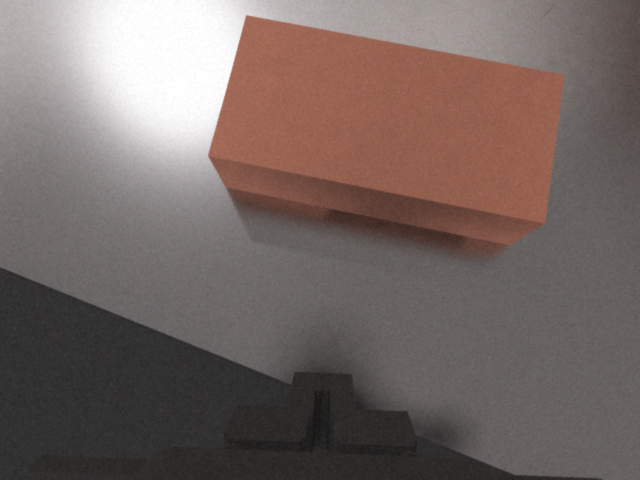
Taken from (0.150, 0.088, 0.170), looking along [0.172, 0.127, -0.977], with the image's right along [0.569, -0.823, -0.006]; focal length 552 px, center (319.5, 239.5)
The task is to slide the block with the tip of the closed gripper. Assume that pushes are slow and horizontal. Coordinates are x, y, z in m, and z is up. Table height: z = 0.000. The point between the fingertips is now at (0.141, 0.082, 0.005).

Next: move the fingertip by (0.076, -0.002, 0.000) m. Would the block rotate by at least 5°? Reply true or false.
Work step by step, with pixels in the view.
The push goes from (322, 399) to (465, 193).
In the view, it goes mostly up.
The center of mass is at (383, 134). Projected to the push's height, it's at (380, 146).
The push's line passes right of the center of mass.
Pushing up, right of the center of mass, turns it counterclockwise.
Answer: true

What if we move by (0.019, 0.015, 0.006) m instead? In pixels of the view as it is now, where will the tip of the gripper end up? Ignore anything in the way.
(316, 313)
